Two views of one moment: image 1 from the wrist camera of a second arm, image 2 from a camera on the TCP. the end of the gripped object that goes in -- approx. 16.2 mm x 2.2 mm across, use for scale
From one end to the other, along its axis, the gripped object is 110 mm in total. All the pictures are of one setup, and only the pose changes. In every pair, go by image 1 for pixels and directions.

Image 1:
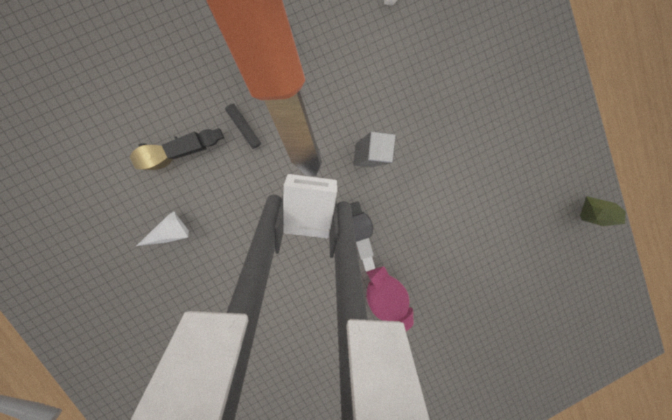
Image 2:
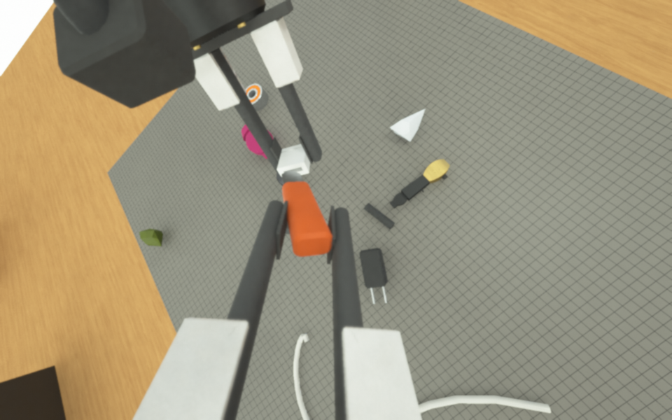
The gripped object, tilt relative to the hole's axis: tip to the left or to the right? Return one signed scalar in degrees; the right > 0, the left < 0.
+20.8
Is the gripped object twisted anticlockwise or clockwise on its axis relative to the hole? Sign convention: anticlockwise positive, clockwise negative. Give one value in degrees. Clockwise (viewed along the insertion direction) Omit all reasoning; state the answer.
-23.9
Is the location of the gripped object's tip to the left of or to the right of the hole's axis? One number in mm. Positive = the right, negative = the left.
-0.4
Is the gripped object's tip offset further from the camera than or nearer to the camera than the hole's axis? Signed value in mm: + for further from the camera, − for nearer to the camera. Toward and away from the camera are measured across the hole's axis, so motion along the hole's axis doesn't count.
-5.0
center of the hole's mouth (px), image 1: [311, 182]
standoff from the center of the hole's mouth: 7.1 mm

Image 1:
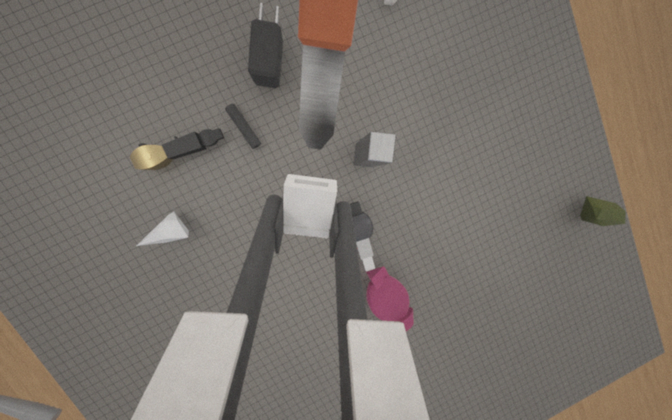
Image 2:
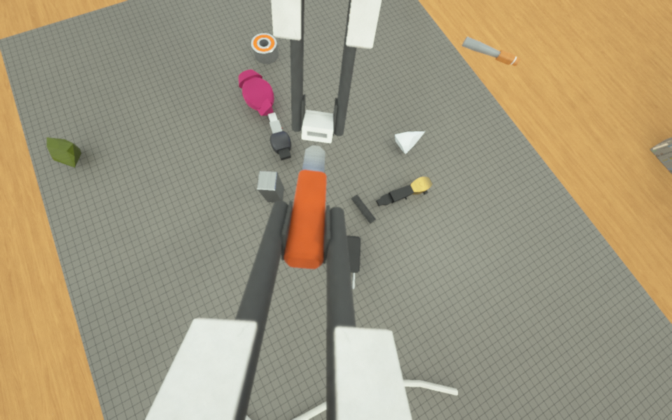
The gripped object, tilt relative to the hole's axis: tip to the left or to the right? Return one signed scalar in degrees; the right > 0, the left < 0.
0.0
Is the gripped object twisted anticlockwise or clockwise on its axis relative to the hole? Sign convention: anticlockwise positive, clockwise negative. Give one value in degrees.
0.0
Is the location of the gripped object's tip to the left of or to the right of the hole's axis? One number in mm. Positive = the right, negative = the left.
0.0
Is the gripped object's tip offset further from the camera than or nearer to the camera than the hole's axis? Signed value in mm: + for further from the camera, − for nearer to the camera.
0.0
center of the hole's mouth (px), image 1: [311, 182]
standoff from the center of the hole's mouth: 19.0 mm

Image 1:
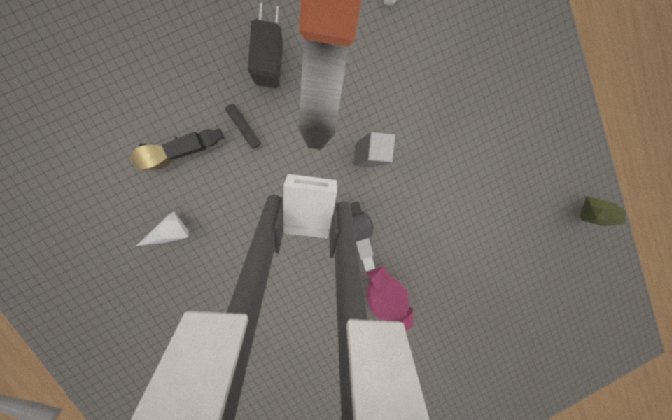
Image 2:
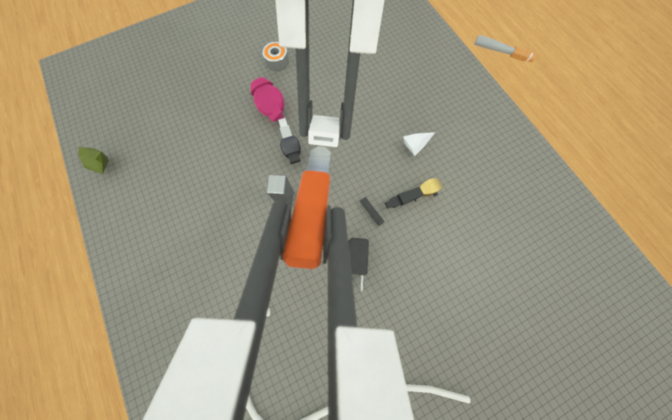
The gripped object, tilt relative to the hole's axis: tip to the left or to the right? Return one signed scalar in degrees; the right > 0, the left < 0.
-0.7
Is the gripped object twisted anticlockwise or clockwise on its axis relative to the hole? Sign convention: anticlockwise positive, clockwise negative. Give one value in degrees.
+2.0
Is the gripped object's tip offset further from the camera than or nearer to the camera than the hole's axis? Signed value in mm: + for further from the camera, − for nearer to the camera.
-4.3
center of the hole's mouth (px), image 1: [311, 182]
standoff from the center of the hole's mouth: 20.6 mm

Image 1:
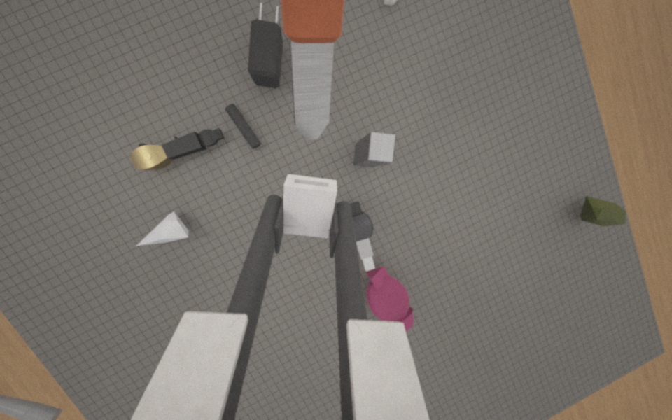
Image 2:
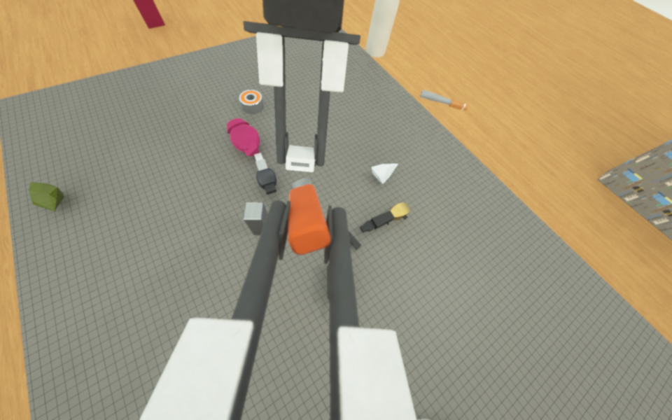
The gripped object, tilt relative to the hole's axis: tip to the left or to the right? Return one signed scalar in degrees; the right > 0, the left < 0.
+4.0
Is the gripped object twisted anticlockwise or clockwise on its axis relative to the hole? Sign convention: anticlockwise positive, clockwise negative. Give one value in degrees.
+21.8
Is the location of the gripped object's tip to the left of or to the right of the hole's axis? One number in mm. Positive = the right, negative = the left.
-1.9
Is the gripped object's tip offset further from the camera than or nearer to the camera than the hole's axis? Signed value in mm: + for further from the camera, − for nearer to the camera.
+4.8
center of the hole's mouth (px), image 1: [311, 182]
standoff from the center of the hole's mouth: 22.1 mm

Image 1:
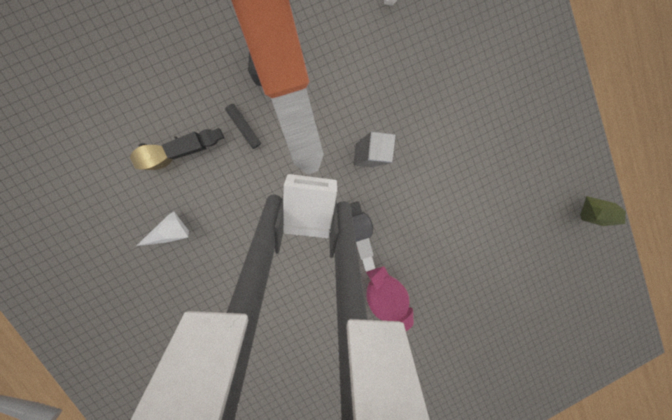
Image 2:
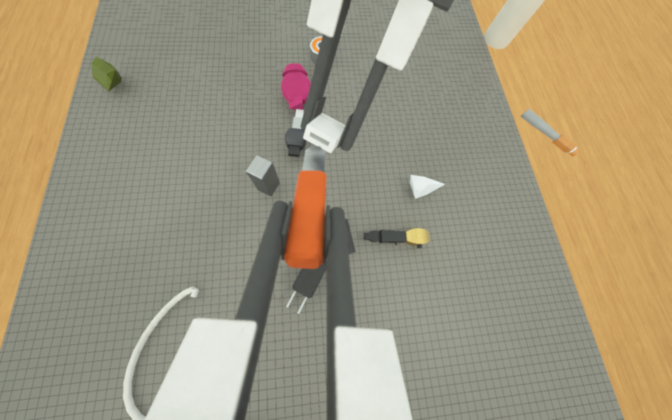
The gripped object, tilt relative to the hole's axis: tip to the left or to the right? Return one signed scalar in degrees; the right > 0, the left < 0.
+20.7
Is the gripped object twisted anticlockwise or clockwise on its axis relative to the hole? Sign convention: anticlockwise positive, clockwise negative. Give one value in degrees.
+17.2
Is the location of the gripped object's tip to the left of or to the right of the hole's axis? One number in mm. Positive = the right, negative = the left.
+0.1
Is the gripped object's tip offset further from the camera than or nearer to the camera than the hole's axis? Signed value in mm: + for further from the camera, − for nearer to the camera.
+5.4
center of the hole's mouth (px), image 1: [311, 182]
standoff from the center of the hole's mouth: 3.5 mm
